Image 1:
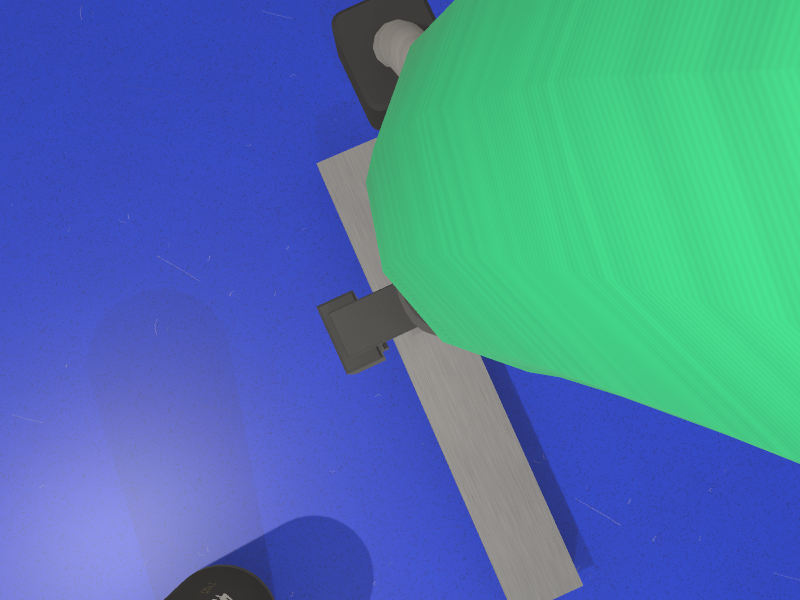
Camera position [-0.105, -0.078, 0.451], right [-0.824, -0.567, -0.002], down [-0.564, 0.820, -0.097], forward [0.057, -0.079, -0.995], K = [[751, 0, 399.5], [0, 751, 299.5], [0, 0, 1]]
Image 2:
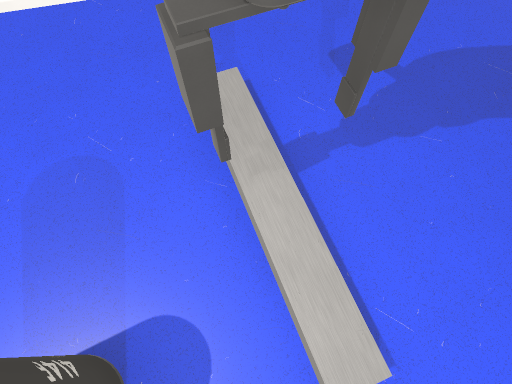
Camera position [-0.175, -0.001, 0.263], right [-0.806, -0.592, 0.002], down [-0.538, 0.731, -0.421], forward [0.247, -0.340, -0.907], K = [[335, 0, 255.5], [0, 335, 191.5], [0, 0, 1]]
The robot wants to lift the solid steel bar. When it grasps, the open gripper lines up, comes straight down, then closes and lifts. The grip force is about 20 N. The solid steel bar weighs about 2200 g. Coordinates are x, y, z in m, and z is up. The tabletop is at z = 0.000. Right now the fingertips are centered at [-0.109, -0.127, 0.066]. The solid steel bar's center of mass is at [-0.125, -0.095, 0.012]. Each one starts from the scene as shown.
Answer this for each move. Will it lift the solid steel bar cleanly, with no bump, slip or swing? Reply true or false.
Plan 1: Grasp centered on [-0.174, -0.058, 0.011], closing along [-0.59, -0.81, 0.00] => false
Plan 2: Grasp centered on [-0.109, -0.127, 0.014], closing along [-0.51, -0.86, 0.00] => false
